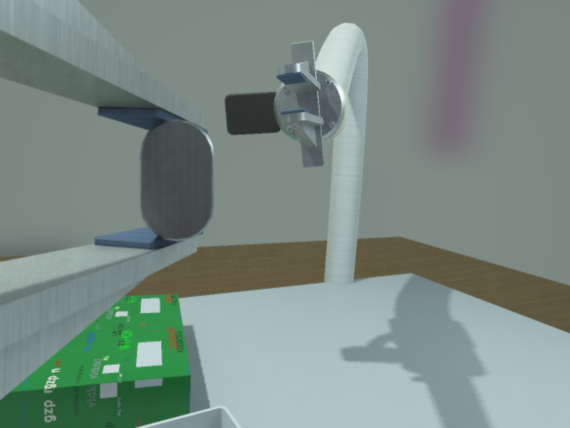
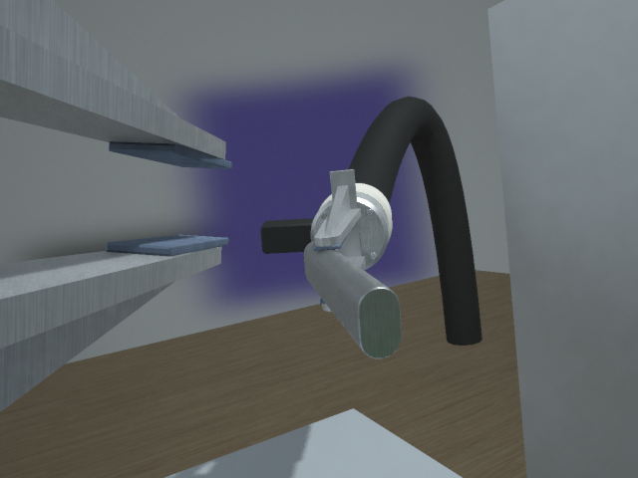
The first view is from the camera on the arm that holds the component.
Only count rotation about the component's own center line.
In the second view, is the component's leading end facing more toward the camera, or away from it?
toward

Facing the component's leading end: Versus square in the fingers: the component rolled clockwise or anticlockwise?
clockwise
